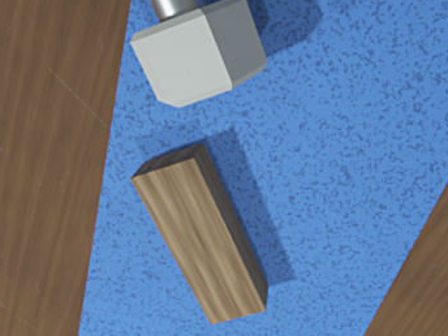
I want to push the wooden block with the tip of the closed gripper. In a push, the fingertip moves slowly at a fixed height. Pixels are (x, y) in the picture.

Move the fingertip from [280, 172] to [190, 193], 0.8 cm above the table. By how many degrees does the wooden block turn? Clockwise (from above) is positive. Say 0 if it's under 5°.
-23
